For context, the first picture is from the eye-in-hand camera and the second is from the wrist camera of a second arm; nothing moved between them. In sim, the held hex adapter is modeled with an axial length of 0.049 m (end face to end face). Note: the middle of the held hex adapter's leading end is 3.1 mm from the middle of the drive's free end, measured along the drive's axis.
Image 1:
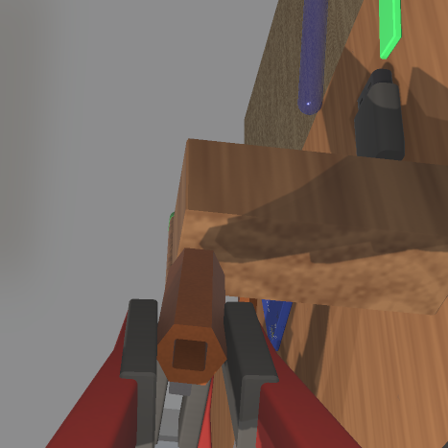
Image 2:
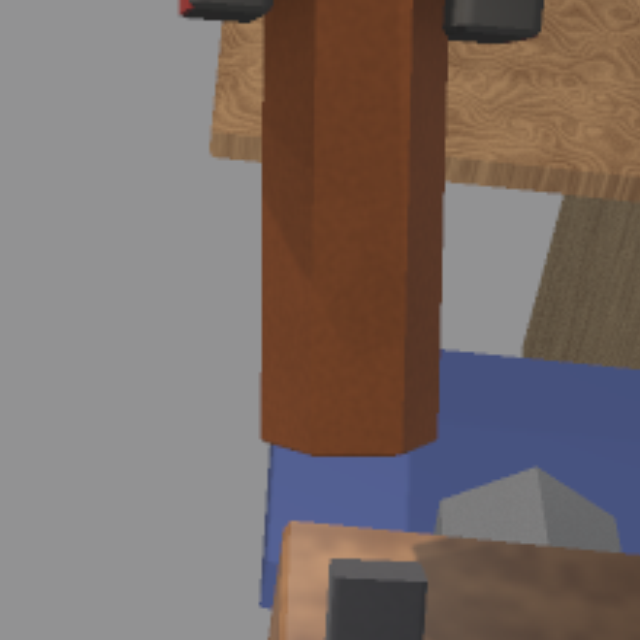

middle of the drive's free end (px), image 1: (180, 385)
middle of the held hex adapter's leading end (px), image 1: (196, 271)
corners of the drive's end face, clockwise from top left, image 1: (171, 374), (193, 376), (190, 396), (168, 393)
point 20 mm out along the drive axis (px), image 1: (180, 421)
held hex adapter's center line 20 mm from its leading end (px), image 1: (194, 300)
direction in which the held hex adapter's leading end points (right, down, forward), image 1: [0.08, -0.35, 0.93]
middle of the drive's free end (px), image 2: (377, 569)
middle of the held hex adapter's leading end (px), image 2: (349, 442)
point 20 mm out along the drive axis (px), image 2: (397, 275)
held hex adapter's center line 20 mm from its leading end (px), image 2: (353, 203)
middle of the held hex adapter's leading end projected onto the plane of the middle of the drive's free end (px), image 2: (347, 478)
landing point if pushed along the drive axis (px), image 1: (196, 268)

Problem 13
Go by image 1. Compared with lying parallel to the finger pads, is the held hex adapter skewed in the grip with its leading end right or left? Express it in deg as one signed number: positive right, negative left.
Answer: 4

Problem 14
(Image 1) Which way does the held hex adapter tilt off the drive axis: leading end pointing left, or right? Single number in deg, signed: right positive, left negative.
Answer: 3

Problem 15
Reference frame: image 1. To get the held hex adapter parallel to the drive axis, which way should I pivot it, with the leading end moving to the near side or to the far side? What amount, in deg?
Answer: 1° to the far side

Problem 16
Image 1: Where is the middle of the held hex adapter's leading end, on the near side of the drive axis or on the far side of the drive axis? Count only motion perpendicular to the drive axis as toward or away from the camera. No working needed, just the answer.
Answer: near side

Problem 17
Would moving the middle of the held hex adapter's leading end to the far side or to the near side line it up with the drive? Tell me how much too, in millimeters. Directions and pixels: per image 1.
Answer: 36 mm to the far side

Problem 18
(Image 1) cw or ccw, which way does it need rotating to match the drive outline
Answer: cw
